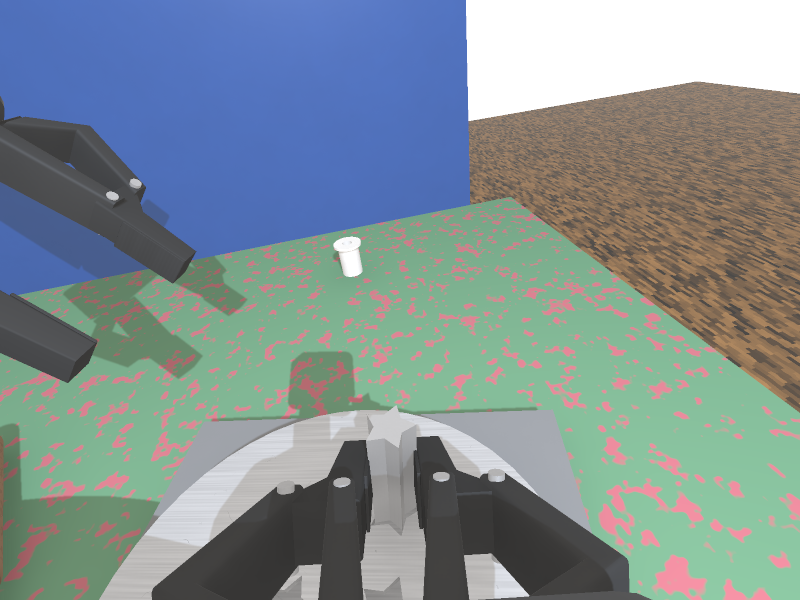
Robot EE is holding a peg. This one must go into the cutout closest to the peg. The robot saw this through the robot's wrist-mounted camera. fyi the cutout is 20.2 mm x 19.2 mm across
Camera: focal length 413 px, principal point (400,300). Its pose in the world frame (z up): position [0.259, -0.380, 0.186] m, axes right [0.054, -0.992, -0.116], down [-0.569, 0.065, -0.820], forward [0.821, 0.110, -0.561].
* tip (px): (393,507)
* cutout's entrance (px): (394,509)
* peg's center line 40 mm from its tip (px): (389,441)
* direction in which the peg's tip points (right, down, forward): [0.03, 0.83, 0.56]
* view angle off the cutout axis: 30 deg
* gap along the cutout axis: 1 mm
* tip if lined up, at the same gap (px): (393,507)
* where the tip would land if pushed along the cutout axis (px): (394,509)
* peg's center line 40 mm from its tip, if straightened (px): (378,442)
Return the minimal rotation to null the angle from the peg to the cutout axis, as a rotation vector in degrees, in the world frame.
[-5, 0, 0]
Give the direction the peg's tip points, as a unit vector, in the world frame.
[-0.01, 0.09, -1.00]
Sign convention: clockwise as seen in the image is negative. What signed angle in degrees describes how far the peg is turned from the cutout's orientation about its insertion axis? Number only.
6
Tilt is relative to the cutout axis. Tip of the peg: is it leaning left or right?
Left.
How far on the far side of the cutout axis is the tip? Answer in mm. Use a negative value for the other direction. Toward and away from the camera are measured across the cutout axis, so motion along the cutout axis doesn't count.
0
